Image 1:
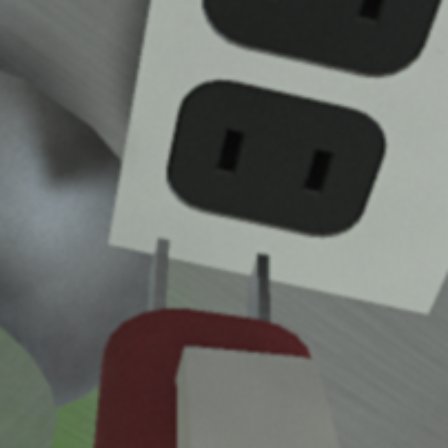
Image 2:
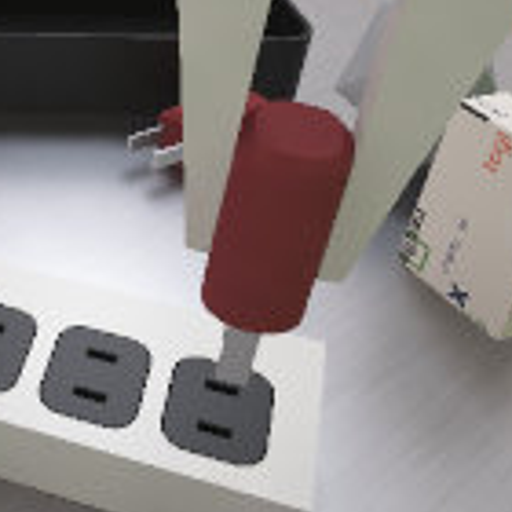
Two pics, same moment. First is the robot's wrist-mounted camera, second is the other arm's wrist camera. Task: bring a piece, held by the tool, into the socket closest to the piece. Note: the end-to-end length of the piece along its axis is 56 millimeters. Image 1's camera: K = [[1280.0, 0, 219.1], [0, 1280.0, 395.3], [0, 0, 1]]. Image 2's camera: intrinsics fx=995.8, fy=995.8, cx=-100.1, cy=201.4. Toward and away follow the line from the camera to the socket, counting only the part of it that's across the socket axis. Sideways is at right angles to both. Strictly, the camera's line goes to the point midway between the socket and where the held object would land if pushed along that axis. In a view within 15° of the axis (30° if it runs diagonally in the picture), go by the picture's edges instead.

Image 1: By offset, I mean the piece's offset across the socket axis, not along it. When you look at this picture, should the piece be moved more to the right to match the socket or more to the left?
right
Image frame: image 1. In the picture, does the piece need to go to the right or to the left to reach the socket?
It needs to go to the right.
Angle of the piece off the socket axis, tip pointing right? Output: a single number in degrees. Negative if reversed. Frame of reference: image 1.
-6
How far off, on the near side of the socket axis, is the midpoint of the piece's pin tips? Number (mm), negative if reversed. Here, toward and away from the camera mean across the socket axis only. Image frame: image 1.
1
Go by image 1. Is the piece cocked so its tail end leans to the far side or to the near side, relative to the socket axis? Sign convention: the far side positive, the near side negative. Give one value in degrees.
0
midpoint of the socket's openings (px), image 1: [273, 162]
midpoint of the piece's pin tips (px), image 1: [209, 262]
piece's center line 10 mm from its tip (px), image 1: [207, 318]
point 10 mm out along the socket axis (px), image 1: [268, 208]
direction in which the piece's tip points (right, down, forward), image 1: [0.01, -0.75, 0.66]
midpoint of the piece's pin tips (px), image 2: [233, 360]
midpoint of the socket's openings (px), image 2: [218, 408]
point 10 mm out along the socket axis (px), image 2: [226, 379]
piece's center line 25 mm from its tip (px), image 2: [259, 266]
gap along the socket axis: 23 mm
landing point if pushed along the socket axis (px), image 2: [213, 430]
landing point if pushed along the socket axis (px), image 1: [227, 150]
